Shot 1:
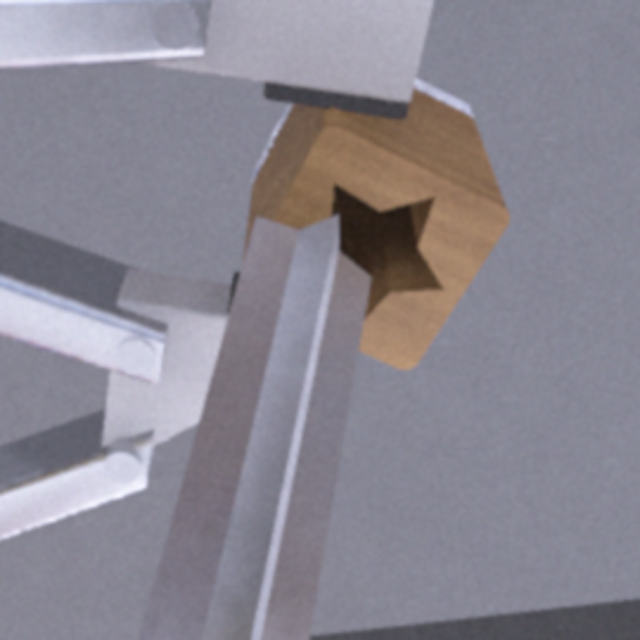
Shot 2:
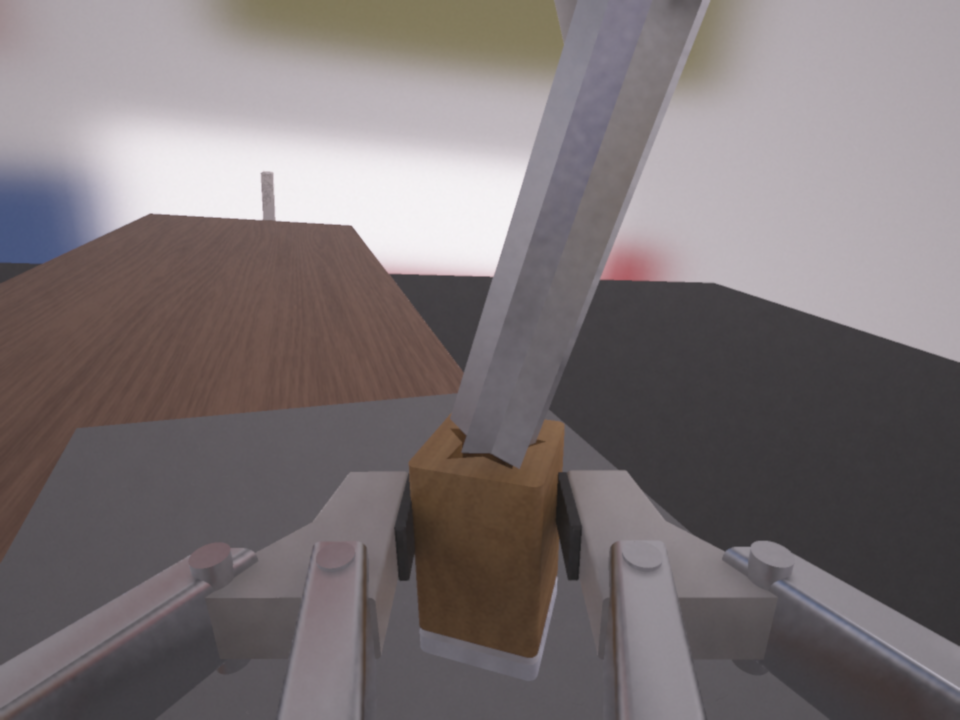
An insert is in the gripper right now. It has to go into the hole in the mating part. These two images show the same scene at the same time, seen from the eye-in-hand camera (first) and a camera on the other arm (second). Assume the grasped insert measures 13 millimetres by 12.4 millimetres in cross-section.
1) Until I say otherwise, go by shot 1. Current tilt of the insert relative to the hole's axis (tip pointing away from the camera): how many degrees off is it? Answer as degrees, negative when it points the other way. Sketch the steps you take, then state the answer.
Tip at (303, 261)
30 mm back along its center line: (251, 489)
If it were straight, that would be at (300, 413)
The difference has a component of 82.3 px away from the camera
At about 10.52 px/mm, that's 82.3 / 10.52 = 7.8 mm
Its tail end leans asin(7.8 / 30) = 15° that way, so its tip points towards the camera
Final answer: -15
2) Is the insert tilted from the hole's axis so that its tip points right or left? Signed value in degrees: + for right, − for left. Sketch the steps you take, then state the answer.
Tip at (303, 261)
30 mm back along its center line: (251, 489)
If it were straight, that would be at (300, 413)
The difference has a component of 56.1 px left
At about 12.41 px/mm, that's 56.1 / 12.41 = 4.5 mm
Its tail end leans asin(4.5 / 30) = 9° that way, so its tip points right
Final answer: 9
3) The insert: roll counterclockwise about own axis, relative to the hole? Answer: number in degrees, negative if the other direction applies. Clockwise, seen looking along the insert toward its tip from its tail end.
15
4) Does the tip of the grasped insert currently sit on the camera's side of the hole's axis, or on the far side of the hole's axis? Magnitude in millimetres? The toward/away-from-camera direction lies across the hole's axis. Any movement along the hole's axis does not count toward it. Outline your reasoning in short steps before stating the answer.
Shot 1: tip at (303, 261), hole at (370, 254)
Shot 2: tip at (492, 438), hole at (491, 442)
Let g be the gap along the axis, d the offset away from shot 1's camera, and s the offset to the right in shot 1
s ≈ -6.7 mm
In shot 1 it looks -0.2 mm out along the axis: 0.39 g + 0.92 d + 0.06 s = -0.2
In shot 2 it looks 0.5 mm out along the axis: 0.88 g + 0.12 d + 0.46 s = 0.5
Solving: g = 4.3 mm, d = -1.6 mm
Final answer: 1.6 mm to the camera's side
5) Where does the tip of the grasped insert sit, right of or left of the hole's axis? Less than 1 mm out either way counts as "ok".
Left
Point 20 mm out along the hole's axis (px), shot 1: (379, 344)
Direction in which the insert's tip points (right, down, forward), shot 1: [0.22, -0.75, 0.63]
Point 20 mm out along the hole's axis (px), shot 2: (491, 319)
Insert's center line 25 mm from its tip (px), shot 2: (550, 272)
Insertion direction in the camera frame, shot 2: [0.01, 0.94, 0.33]
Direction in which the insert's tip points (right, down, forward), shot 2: [-0.27, 0.87, 0.40]
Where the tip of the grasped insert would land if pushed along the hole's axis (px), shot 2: (492, 464)
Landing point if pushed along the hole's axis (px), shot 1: (304, 244)
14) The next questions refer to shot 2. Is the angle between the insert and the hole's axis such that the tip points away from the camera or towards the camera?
Away
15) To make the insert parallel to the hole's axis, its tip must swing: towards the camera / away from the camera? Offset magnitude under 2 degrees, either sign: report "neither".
Towards
